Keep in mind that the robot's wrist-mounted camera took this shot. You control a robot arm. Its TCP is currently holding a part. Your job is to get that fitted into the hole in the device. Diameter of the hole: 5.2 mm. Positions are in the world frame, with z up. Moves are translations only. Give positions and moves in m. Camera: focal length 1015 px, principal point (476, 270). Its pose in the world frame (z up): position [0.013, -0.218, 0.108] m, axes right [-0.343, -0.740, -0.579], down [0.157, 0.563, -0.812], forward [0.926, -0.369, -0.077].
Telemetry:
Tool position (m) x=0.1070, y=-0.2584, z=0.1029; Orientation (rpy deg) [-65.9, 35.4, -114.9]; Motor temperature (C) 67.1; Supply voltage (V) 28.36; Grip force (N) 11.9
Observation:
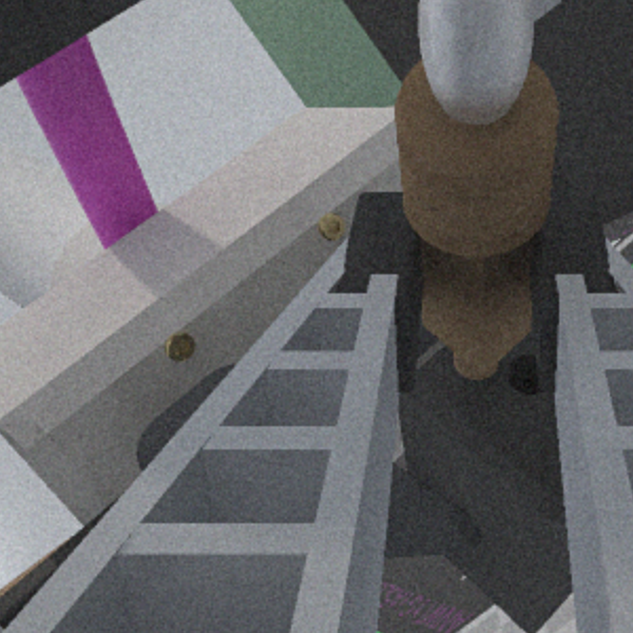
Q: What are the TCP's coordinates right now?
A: x=0.1070, y=-0.2584, z=0.1029
